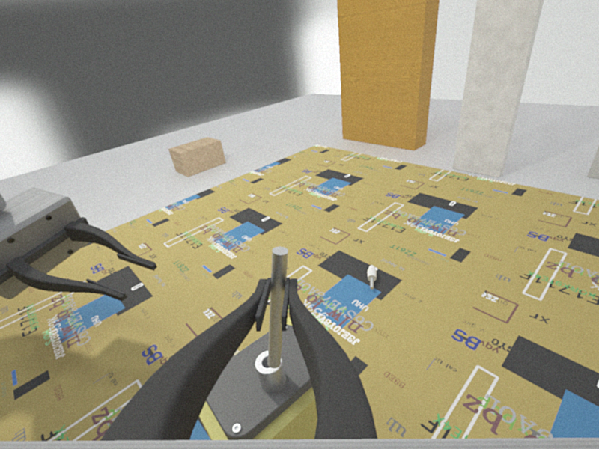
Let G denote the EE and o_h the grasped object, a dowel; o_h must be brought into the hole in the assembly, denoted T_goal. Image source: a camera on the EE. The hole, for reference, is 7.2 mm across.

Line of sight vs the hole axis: 37 degrees

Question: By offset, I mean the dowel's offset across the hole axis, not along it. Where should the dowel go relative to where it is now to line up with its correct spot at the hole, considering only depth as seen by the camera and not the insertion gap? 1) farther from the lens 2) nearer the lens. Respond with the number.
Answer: 1

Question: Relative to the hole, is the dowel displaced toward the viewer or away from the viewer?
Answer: Toward the viewer
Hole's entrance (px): (268, 361)

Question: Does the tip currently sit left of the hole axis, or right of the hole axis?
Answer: Right

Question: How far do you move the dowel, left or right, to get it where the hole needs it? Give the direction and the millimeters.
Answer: 2.8 mm left

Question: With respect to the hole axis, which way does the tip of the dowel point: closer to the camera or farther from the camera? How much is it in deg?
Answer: Closer, 1 degree

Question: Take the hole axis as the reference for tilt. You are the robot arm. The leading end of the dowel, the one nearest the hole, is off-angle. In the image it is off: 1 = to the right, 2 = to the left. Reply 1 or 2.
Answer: 2

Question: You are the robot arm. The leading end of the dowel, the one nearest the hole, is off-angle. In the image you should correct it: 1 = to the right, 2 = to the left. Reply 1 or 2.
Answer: 1
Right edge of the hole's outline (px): (274, 359)
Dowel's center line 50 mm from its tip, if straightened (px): (257, 292)
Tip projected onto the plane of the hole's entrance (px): (275, 369)
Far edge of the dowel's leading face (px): (272, 357)
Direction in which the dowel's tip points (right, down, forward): [-0.07, 0.89, 0.44]
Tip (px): (274, 363)
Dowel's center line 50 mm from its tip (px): (278, 286)
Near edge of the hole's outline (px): (269, 367)
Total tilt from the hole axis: 12 degrees
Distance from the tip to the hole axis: 6.4 mm
